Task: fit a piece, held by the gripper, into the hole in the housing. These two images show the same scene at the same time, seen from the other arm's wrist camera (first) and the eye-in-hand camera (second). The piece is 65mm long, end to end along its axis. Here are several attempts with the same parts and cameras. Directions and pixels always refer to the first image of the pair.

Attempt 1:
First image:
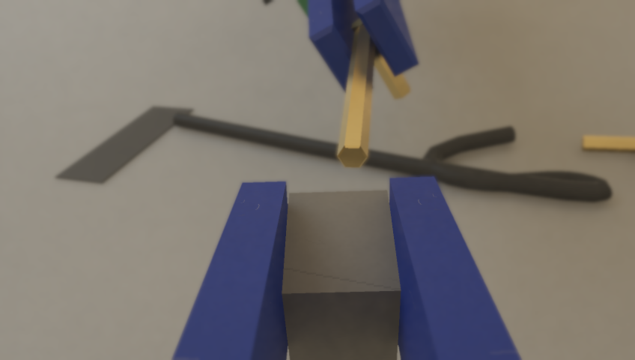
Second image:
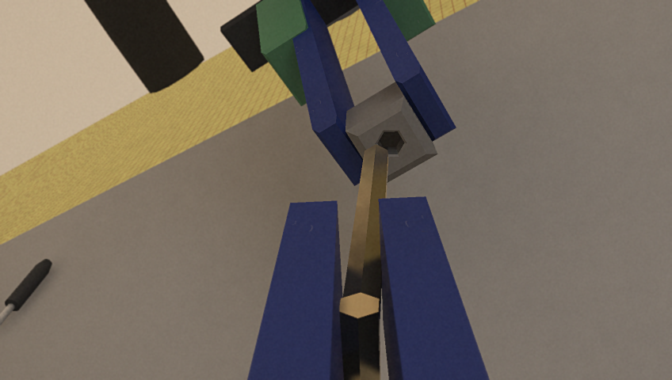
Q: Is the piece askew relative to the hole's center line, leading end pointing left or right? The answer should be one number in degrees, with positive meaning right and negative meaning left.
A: -5

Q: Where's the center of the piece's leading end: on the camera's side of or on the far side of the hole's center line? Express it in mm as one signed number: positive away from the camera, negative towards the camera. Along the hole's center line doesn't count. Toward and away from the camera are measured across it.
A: -3

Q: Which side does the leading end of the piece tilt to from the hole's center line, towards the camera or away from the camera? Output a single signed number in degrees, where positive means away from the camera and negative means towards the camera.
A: -2

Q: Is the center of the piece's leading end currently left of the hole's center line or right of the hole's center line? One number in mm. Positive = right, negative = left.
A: +3

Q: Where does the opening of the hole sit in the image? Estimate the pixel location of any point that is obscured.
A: [339, 218]

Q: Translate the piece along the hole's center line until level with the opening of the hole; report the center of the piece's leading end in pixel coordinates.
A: [355, 205]

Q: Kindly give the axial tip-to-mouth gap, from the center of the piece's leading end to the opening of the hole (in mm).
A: 14

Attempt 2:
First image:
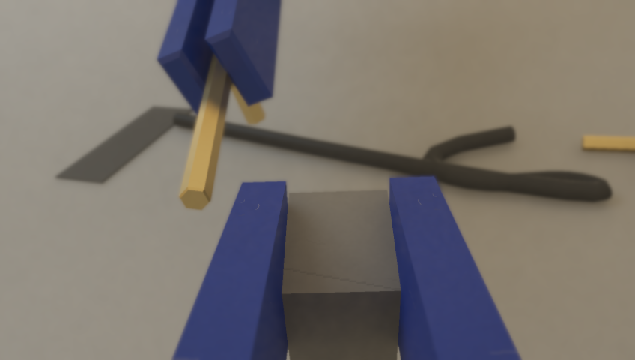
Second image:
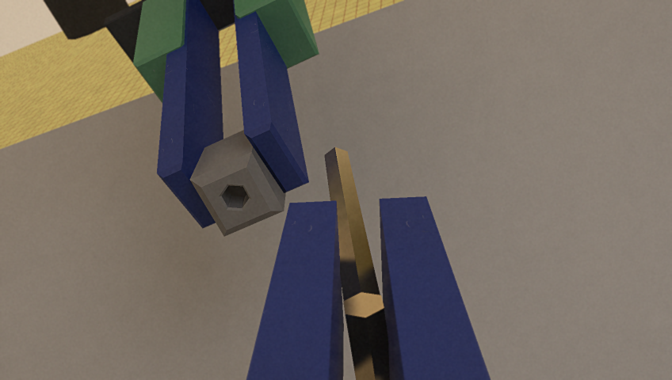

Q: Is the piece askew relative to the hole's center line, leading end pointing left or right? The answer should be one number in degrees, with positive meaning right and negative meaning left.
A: +2

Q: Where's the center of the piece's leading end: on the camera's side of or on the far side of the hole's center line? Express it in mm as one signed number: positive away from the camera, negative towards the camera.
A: +4

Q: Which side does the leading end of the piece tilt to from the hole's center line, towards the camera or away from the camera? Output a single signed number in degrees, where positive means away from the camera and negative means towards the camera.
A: -1

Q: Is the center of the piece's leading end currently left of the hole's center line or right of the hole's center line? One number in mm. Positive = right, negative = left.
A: -26

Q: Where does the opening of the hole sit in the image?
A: [339, 218]

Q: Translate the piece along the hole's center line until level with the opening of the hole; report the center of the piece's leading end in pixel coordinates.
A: [189, 220]

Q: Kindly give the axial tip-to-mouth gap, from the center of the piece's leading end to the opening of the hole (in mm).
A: 5

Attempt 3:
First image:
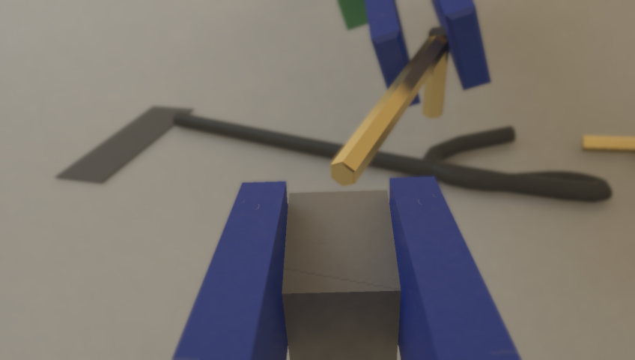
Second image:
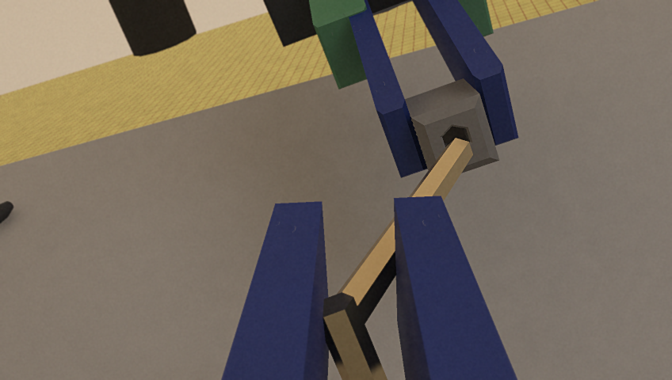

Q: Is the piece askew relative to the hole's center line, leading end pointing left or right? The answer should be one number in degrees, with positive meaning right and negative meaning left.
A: -25

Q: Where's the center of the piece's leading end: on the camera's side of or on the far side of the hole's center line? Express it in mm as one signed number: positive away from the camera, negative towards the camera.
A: -1

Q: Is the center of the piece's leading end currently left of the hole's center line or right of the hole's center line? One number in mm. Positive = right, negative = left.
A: +1

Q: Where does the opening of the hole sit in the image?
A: [339, 218]

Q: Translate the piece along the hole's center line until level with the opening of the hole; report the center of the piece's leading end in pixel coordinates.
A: [343, 214]

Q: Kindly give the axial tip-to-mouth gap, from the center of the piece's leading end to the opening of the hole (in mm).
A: 11

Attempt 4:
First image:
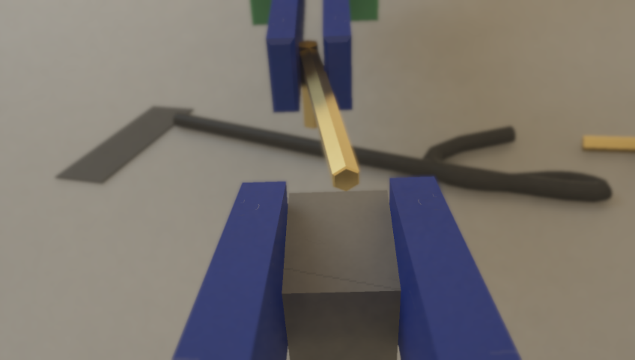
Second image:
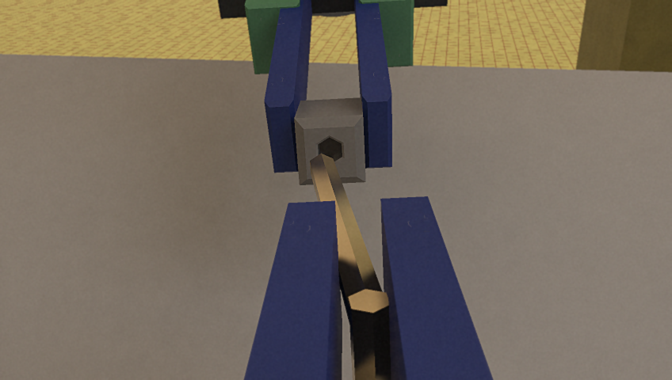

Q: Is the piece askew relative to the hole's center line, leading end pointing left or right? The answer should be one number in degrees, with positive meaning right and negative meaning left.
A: +8

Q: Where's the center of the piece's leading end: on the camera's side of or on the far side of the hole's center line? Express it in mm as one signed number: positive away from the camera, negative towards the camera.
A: 0

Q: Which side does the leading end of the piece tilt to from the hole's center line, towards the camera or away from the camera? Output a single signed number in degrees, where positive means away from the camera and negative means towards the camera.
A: -3

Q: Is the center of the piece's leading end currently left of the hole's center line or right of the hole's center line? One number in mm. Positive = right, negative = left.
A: +2

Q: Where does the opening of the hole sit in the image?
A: [339, 218]

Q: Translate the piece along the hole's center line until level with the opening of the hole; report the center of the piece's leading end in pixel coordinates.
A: [348, 219]

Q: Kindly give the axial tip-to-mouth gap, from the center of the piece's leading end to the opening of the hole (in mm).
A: 11

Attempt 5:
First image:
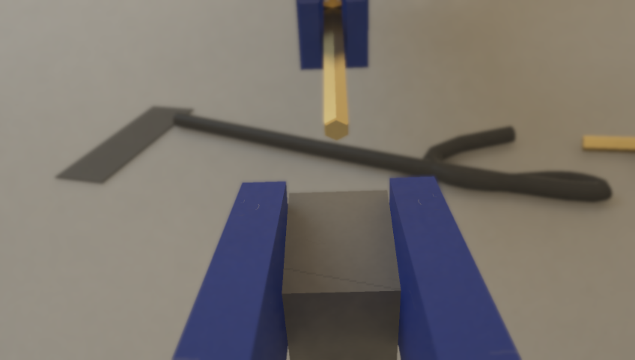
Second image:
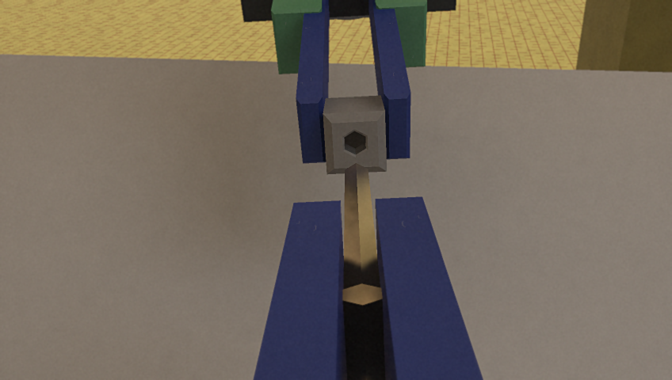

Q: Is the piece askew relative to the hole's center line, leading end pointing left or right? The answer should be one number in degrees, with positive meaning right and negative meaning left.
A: 0

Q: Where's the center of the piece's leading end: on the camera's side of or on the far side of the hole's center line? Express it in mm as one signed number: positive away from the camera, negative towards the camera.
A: 0

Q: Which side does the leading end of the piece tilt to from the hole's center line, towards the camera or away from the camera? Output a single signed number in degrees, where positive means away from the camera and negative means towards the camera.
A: 0

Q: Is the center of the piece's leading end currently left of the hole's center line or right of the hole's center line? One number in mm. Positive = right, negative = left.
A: 0

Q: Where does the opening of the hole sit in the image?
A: [339, 218]

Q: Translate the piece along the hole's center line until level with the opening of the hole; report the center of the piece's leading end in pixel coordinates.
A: [339, 218]

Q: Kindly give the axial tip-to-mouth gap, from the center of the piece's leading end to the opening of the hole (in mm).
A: 28

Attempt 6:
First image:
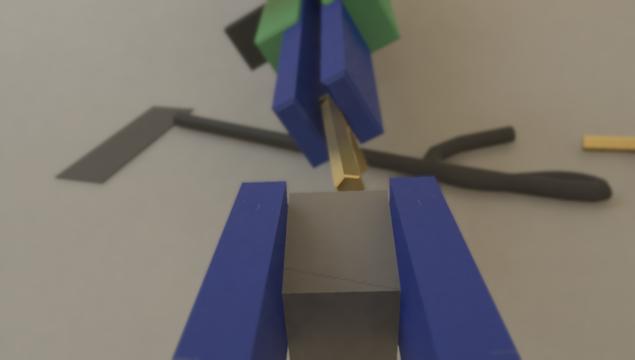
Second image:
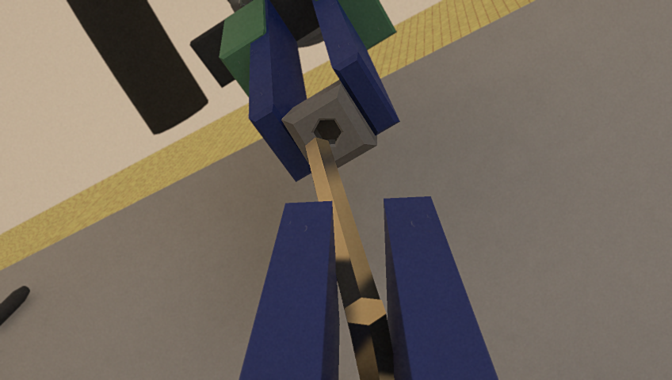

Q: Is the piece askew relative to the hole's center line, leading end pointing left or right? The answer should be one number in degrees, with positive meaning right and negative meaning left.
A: +3

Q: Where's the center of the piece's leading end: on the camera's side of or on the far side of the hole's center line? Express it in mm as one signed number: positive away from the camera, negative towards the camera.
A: +1

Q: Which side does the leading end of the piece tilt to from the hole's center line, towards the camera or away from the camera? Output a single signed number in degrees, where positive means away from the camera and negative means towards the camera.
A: -16

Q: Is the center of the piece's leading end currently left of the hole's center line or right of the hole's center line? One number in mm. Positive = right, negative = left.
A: +2

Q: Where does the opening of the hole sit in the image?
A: [339, 218]

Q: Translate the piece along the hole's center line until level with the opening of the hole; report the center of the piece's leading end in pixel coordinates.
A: [352, 222]

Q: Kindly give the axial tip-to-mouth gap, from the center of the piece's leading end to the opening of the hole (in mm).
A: 10
